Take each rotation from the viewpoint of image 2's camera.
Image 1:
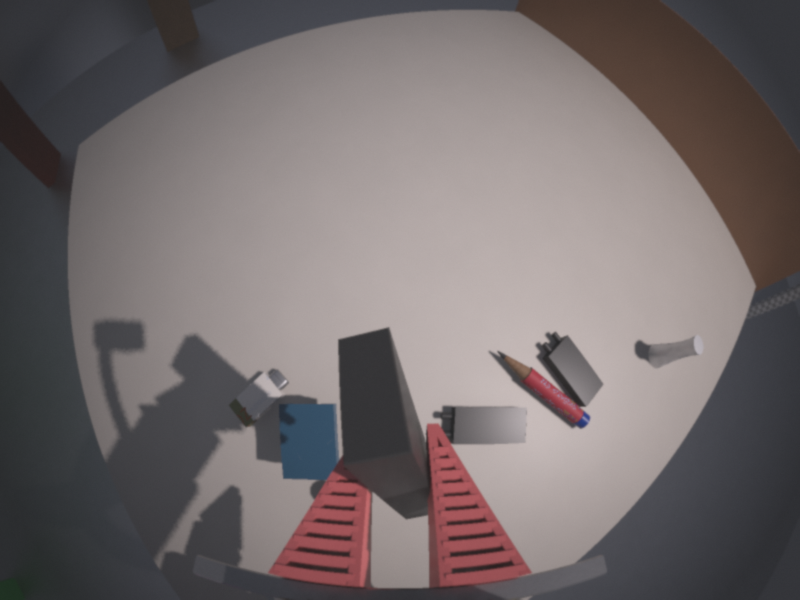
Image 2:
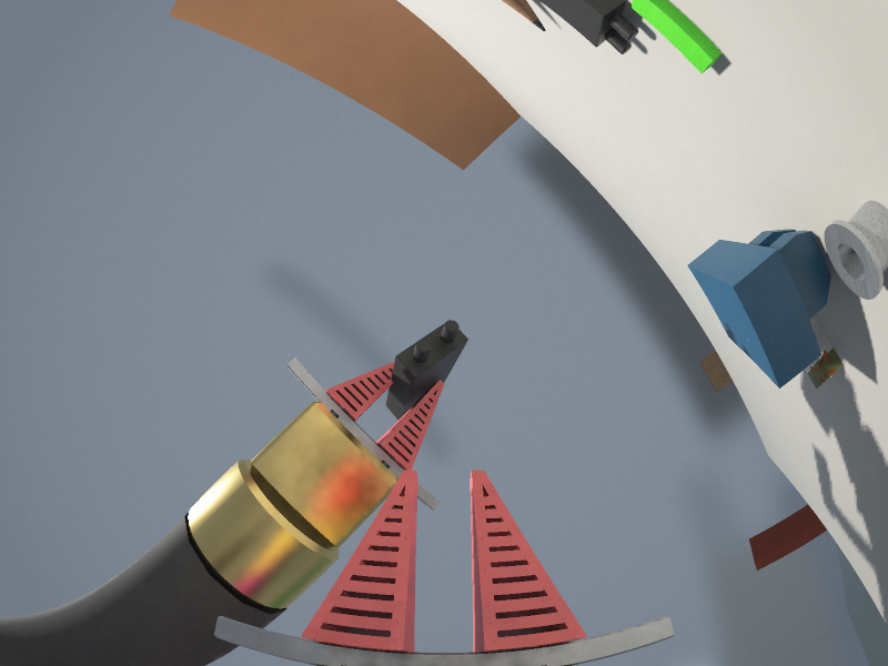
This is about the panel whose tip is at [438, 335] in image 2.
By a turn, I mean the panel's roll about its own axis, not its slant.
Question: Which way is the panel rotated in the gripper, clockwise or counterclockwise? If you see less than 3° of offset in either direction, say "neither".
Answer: clockwise
